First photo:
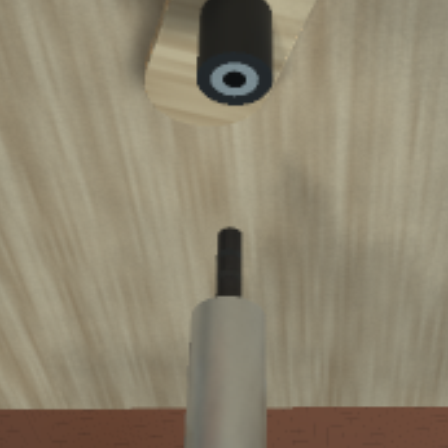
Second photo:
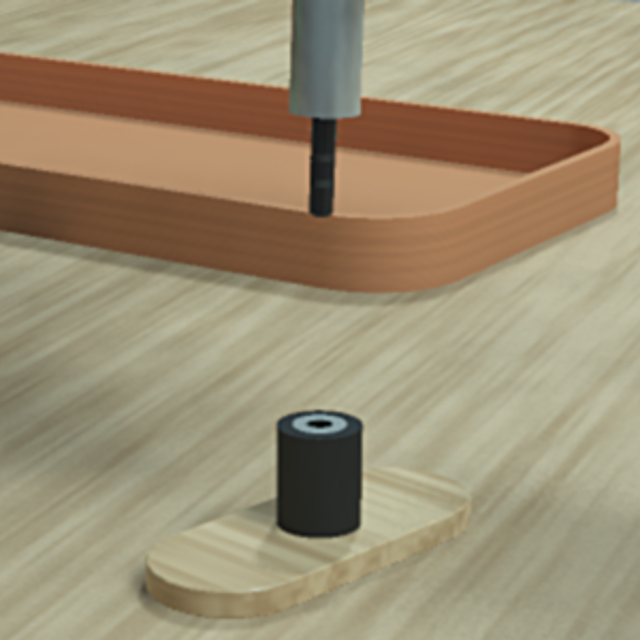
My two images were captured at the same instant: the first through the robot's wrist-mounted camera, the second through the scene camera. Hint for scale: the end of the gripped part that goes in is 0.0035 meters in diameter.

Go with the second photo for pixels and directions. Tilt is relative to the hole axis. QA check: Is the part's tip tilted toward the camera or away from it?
The tip is tilted 2.8° toward the camera.
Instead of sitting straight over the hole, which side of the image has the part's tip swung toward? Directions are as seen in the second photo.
Left
